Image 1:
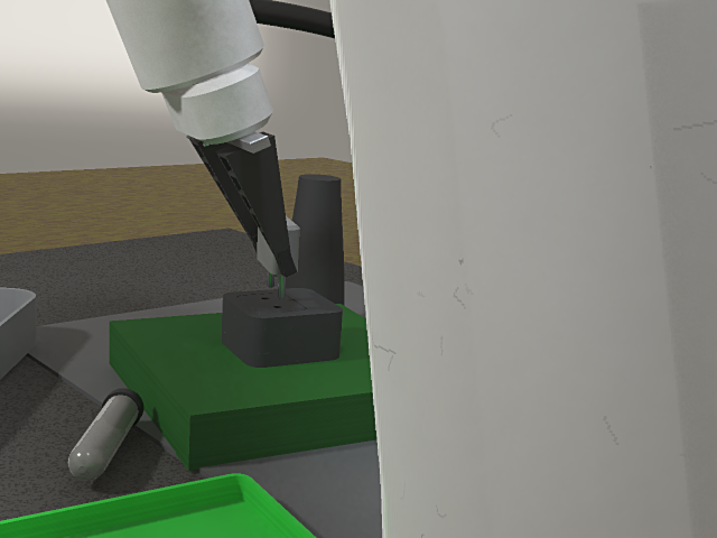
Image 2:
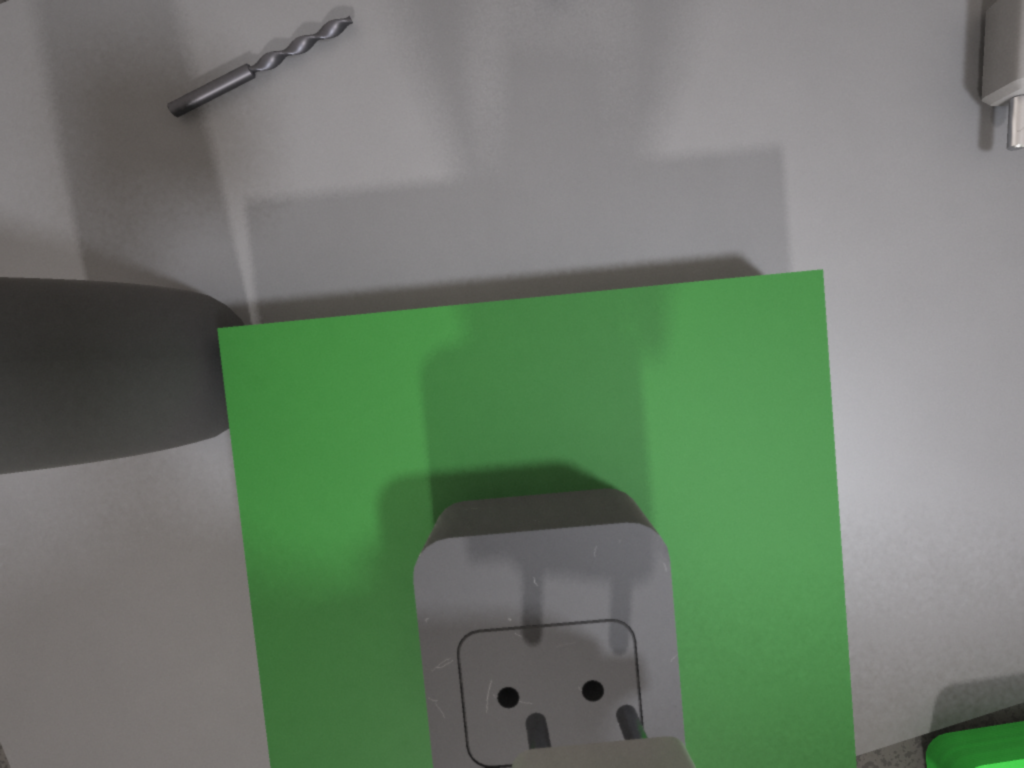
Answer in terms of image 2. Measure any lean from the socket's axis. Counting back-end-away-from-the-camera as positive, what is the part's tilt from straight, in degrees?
3 degrees

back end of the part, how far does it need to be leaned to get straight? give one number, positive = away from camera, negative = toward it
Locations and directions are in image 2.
-3°

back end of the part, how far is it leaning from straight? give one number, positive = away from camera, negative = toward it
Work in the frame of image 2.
+3°

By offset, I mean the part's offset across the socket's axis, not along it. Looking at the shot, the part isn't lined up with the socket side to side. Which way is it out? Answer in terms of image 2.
Right

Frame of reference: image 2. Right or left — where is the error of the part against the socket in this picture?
Right

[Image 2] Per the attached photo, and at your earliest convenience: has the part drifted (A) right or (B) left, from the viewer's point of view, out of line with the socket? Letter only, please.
A

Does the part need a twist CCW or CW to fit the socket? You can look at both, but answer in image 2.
It needs a 3° twist CCW.

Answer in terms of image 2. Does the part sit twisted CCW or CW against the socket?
It sits twisted 3° CW.

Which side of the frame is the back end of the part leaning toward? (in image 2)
Right
